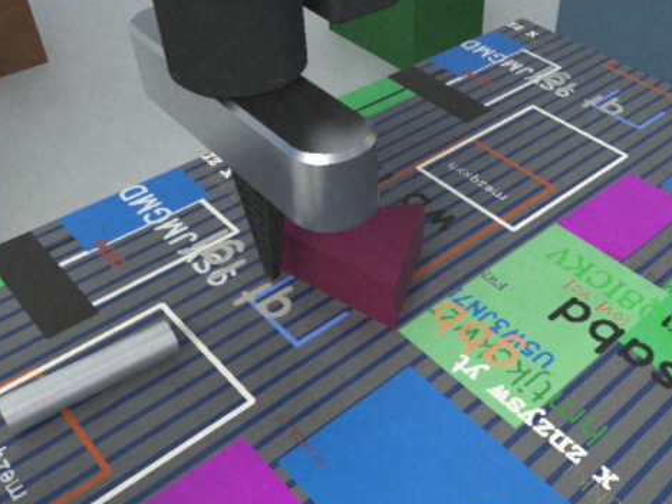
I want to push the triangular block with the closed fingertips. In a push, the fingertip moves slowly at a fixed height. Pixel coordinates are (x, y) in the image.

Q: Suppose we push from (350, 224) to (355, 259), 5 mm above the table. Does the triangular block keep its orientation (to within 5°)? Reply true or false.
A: true
